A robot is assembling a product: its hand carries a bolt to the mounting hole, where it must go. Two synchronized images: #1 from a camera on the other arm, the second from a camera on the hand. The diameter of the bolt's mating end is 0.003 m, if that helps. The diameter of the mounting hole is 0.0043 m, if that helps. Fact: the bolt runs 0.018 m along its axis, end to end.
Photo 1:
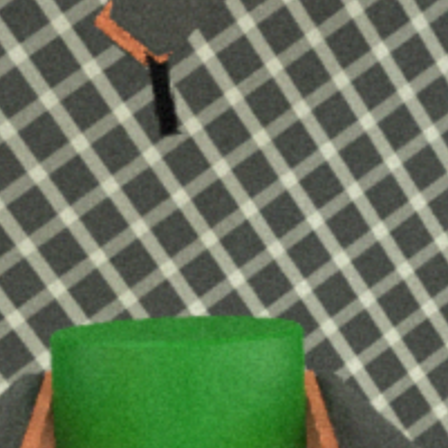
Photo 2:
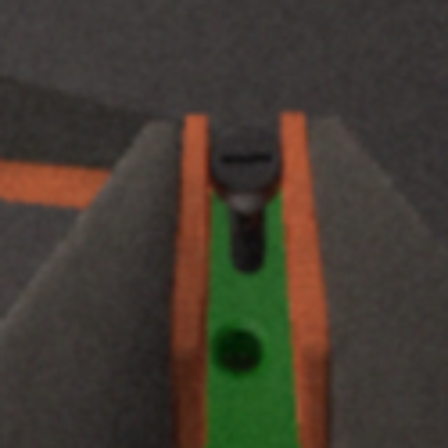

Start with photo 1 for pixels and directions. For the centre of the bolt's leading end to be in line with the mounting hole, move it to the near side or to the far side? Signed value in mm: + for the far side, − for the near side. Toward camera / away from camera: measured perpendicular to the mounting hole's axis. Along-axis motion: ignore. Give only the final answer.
0.1

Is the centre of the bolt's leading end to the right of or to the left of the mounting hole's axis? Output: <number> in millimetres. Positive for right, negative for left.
-1.9

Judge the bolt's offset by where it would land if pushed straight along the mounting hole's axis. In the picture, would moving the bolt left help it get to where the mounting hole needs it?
No

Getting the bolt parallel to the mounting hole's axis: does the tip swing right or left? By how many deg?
7.4° left

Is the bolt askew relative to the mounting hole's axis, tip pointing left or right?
right

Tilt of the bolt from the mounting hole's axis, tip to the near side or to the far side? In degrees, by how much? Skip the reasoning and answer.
3.1° to the far side
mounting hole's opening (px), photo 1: (194, 329)
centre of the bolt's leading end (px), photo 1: (169, 136)
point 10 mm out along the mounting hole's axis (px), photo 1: (190, 242)
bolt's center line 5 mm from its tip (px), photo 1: (162, 91)
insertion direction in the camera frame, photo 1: [0.04, 1.00, 0.08]
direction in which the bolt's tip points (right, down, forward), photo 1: [0.17, 0.98, 0.13]
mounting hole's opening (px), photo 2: (240, 349)
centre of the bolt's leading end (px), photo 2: (248, 259)
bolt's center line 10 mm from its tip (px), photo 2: (247, 205)
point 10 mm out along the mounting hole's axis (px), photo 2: (243, 321)
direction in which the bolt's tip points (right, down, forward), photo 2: [0.02, 0.54, 0.84]
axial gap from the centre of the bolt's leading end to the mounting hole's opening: 22.1 mm
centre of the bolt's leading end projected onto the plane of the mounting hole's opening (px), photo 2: (242, 328)
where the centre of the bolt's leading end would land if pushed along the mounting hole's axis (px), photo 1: (177, 329)
